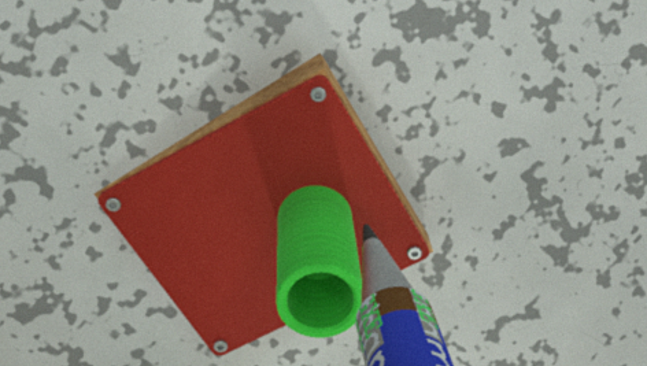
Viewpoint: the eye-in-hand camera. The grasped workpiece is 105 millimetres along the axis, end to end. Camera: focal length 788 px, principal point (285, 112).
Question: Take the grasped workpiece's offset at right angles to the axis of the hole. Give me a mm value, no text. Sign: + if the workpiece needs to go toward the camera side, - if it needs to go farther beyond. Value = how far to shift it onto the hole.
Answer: -39.9
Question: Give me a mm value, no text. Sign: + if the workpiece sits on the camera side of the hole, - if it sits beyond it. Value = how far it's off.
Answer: 39.9
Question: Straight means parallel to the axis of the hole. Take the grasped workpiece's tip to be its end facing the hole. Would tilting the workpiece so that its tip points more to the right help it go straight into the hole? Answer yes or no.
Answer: yes
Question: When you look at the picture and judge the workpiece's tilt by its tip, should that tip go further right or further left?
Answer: The tip should go further right.
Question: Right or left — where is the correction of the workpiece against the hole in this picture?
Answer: Left
